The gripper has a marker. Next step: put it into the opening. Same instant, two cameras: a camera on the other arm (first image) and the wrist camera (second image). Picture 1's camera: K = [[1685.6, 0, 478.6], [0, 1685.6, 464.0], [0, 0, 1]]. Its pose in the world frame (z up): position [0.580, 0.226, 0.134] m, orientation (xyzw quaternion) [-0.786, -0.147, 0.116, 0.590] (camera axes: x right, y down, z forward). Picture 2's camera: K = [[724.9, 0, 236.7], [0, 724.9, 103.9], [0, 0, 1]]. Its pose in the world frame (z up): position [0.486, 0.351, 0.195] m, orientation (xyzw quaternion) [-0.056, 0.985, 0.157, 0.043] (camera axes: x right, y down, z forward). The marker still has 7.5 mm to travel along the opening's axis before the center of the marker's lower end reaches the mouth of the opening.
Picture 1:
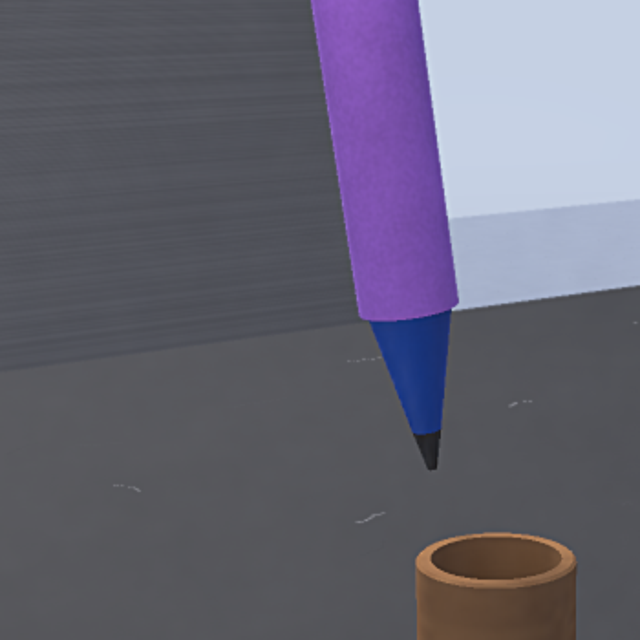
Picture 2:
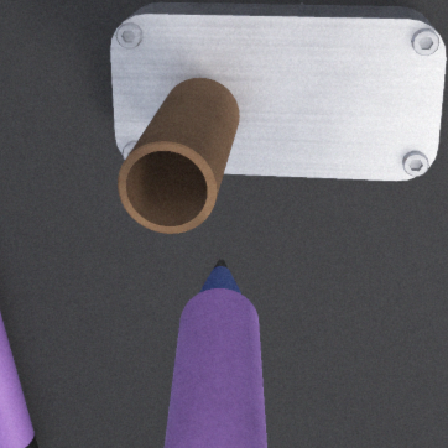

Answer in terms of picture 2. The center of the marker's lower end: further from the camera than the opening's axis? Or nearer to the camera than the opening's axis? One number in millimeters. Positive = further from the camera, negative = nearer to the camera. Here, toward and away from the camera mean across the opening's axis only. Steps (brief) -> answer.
Picture 2: leading end at [221, 262], opening at [166, 189]
Picture 1: leading end at [432, 468], opening at [496, 557]
Let g be the gap along the axis, d the offset away from picture 2's camera, and s the offset to the right in picture 2
s ≈ 14.9 mm
In picture 2 it looks 8.3 mm out along the axis: 0.45 g + 0.89 d - 0.1 s = 8.3
In picture 1 it looks 11.8 mm out along the axis: 0.94 g + 0.27 d + 0.18 s = 11.8
Solving: g = 7.7 mm, d = 7.1 mm
=> 7.1
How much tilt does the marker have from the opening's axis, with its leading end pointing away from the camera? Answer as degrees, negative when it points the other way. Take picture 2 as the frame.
5
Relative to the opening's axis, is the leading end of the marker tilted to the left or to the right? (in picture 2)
left
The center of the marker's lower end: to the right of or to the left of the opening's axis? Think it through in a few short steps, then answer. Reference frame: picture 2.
Leading end at [221, 262], opening at [166, 189]
Gap along the axis ≈ 7.5 mm
Pushed straight in, it lands at [225, 243]
Its miss has a component of 73.6 px to the right
Scale that way ≈ 4.95 px/mm
Offset = 73.6 / 4.95 = 14.9 mm
=> right
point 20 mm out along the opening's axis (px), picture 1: [495, 403]
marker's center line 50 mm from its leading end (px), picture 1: [377, 88]
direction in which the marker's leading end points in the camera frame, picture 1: [0.13, 0.95, 0.30]
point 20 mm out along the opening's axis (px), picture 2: [144, 237]
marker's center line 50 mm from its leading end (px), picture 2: [215, 445]
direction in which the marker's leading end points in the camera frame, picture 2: [-0.01, -0.25, 0.97]
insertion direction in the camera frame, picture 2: [0.10, -0.31, 0.95]
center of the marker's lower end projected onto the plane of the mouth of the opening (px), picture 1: [433, 522]
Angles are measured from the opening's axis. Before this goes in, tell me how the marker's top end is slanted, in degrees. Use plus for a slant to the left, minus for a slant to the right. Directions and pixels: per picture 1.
+7°
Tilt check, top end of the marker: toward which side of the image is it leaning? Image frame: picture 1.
Left
